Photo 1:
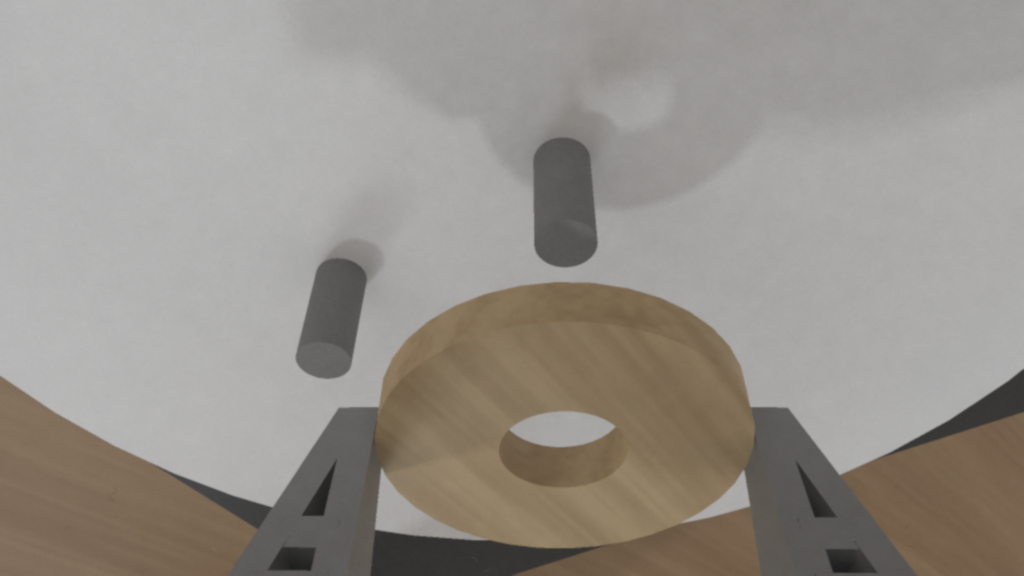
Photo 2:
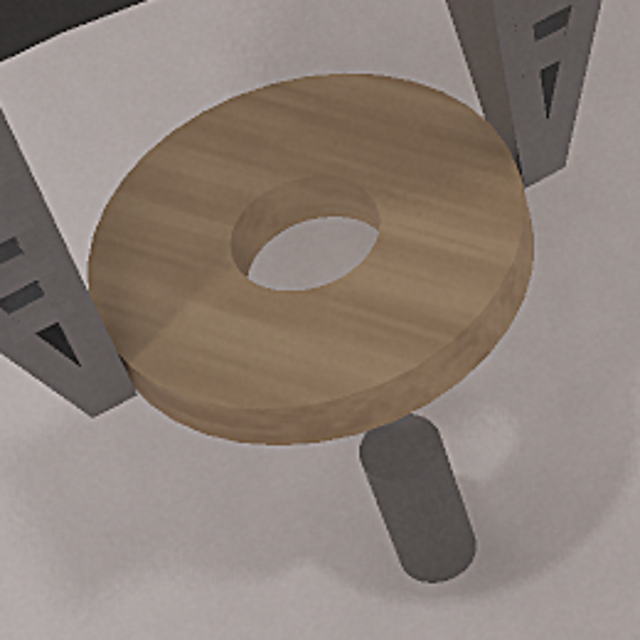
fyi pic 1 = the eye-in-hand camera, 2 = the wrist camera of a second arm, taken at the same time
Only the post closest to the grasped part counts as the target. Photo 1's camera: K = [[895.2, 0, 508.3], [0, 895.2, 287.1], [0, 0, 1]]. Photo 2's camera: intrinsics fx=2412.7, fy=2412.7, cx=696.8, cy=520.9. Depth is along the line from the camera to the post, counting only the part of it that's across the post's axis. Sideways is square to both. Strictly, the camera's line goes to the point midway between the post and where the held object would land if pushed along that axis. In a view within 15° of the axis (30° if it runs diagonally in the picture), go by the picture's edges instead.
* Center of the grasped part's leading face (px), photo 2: [320, 272]
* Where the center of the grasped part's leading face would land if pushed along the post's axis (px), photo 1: [555, 244]
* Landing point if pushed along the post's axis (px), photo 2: [387, 453]
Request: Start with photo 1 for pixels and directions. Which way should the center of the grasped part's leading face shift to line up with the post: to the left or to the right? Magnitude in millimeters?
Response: 1.3 mm right
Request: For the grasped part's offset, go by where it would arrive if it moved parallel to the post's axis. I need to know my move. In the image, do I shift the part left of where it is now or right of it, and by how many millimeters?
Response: Right of it, 1.3 mm
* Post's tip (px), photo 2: [400, 446]
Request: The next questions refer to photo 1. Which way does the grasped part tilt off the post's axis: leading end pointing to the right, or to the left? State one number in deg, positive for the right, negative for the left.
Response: 0
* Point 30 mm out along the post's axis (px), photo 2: [324, 241]
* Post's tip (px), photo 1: [565, 244]
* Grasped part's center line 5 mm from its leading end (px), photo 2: [305, 234]
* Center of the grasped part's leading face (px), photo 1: [561, 410]
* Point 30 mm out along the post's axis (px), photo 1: [575, 435]
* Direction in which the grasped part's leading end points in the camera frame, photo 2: [0.12, 0.57, 0.81]
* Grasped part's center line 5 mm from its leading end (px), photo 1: [563, 449]
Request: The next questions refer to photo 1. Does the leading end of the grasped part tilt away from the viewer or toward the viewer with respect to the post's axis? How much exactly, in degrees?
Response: 0°
